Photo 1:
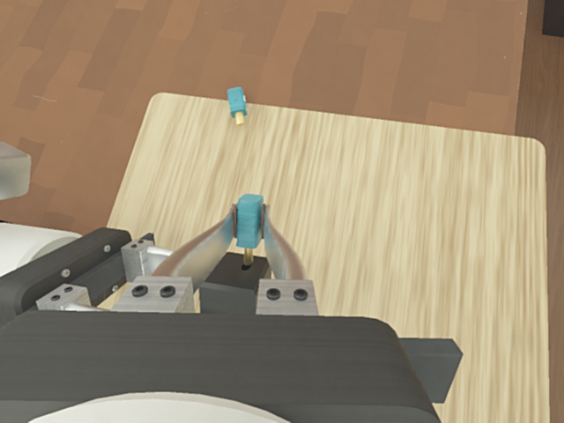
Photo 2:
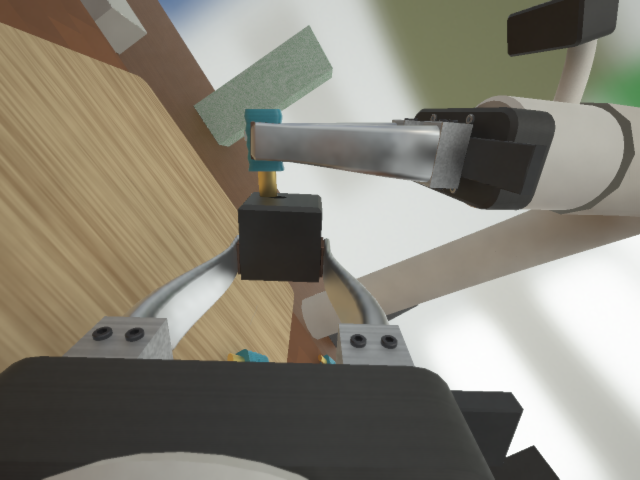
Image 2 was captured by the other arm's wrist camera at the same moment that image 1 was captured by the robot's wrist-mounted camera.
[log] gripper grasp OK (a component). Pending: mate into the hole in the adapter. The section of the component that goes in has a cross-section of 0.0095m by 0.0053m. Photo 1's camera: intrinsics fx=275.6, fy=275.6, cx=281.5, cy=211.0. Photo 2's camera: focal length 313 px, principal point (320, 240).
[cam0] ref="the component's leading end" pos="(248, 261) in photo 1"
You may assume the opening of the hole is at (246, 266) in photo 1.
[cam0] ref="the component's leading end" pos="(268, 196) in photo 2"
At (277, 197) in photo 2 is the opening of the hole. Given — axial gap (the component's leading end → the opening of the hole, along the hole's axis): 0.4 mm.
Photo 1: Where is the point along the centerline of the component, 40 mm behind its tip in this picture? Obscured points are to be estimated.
(250, 202)
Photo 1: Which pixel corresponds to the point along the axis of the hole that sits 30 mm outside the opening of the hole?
(246, 222)
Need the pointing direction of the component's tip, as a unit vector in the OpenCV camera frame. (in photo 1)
[-0.08, 0.95, 0.31]
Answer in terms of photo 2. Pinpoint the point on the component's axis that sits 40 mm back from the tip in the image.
(263, 116)
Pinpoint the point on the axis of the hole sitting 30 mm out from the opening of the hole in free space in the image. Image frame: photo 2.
(277, 138)
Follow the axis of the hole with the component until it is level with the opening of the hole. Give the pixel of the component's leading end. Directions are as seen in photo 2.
(268, 196)
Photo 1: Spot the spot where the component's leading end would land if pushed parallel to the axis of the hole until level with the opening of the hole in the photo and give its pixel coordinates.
(248, 262)
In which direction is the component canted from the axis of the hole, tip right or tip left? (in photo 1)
Left
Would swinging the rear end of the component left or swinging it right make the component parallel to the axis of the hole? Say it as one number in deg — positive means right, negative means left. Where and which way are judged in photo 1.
-2
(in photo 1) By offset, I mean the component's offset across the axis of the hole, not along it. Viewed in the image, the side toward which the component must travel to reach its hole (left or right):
Left
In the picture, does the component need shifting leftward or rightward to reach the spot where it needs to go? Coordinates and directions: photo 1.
It needs shifting leftward.
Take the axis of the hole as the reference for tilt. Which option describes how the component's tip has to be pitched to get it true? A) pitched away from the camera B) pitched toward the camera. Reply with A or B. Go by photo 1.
A
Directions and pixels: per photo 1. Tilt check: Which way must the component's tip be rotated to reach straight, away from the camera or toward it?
The tip must be rotated 2° away from the camera.
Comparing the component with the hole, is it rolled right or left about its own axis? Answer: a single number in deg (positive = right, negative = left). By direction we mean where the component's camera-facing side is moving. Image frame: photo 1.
0
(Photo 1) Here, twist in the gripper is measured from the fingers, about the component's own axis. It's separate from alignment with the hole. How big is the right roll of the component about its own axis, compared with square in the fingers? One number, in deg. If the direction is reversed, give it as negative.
-11
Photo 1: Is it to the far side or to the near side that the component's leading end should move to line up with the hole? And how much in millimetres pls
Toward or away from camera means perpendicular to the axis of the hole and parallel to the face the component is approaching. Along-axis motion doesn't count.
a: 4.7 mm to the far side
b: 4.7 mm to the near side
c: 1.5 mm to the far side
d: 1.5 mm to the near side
b
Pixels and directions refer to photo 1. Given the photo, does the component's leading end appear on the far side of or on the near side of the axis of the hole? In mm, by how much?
Far side, 4.7 mm
